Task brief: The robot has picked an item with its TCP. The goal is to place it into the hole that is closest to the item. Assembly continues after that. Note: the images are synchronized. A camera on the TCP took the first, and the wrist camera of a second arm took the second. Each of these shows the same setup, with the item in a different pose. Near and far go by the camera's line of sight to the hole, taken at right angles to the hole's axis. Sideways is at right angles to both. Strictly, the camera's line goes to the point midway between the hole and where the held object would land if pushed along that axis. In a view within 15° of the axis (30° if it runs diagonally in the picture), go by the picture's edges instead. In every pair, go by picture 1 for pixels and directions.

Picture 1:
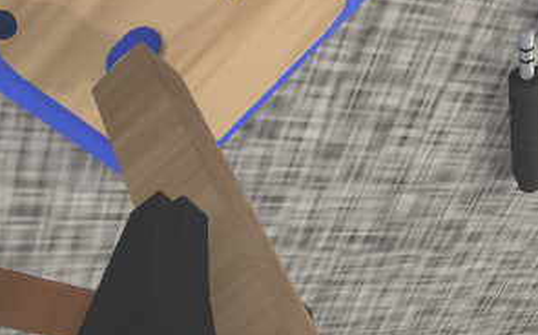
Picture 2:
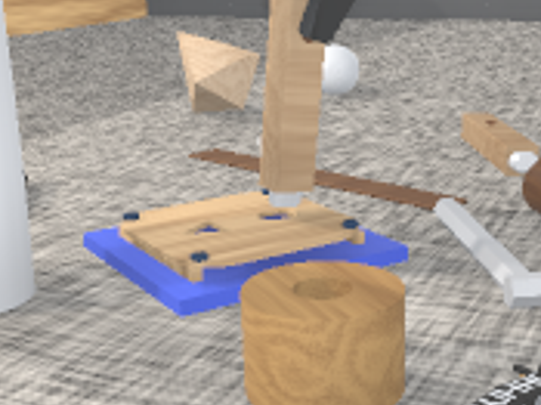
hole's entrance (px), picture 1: [135, 56]
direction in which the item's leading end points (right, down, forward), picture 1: [-0.30, -0.62, 0.72]

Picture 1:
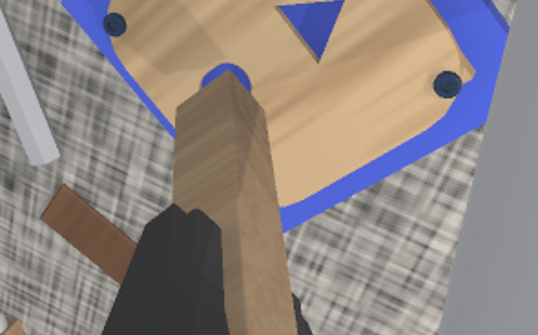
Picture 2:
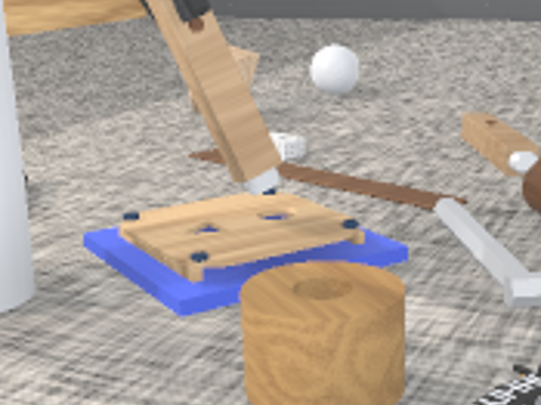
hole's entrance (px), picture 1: [223, 89]
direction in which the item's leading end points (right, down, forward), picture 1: [-0.02, -0.57, 0.82]

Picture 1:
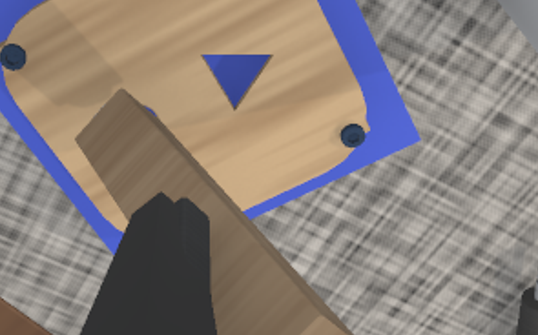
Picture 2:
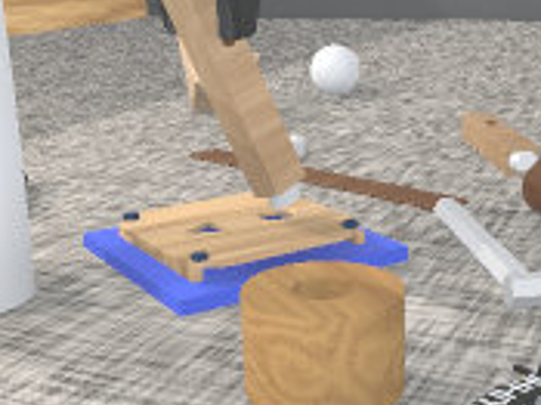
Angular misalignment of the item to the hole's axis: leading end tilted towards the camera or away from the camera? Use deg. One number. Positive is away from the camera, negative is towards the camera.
8
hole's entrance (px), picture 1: [129, 129]
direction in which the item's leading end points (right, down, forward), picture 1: [-0.40, -0.47, 0.79]
